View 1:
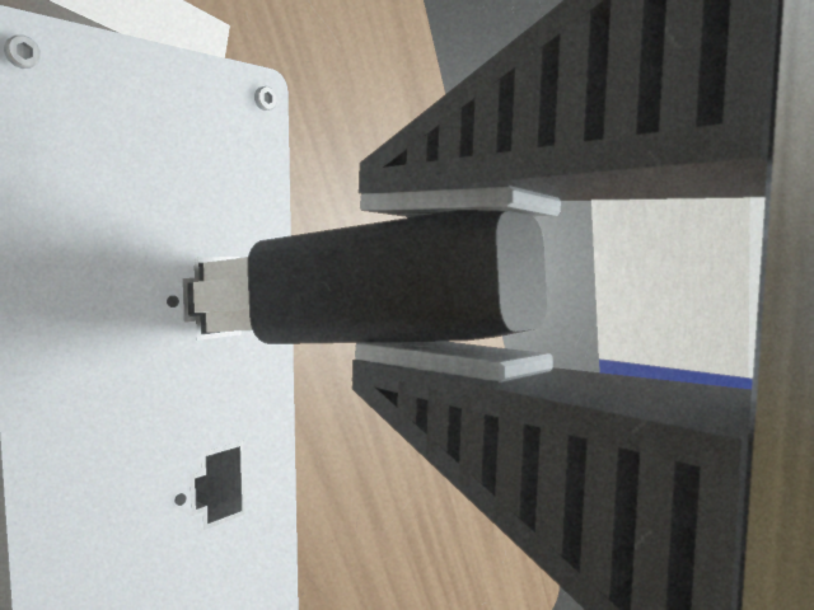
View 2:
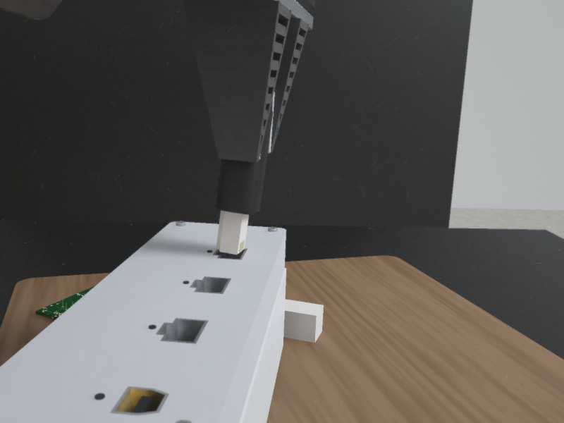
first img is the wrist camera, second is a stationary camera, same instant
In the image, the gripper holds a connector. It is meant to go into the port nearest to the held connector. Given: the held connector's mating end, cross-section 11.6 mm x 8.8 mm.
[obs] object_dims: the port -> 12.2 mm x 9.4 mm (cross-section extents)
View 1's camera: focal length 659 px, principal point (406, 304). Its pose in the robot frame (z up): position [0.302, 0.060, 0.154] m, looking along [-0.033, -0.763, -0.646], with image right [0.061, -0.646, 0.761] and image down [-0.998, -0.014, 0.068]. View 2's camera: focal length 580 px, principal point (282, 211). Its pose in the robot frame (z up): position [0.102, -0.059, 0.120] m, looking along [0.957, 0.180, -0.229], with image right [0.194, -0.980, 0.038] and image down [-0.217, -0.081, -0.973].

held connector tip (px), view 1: (220, 297)
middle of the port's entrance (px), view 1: (218, 297)
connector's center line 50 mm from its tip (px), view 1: (477, 275)
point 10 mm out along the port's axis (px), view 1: (253, 301)
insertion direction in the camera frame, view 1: [-0.76, -0.07, 0.65]
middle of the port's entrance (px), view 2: (232, 253)
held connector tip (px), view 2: (232, 250)
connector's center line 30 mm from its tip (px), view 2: (242, 169)
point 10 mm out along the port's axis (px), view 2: (233, 226)
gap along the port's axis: 0.0010 m
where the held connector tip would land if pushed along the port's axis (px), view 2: (232, 253)
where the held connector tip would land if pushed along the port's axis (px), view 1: (216, 297)
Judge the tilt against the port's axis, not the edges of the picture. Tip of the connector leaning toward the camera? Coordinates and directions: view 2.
Yes
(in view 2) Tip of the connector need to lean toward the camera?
No
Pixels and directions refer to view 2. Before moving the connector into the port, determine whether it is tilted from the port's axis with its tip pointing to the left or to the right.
left
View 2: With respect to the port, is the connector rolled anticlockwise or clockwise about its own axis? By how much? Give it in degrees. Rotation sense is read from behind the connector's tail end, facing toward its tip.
clockwise, 4°
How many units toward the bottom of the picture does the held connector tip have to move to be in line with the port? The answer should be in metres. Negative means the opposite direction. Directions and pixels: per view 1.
0.0001
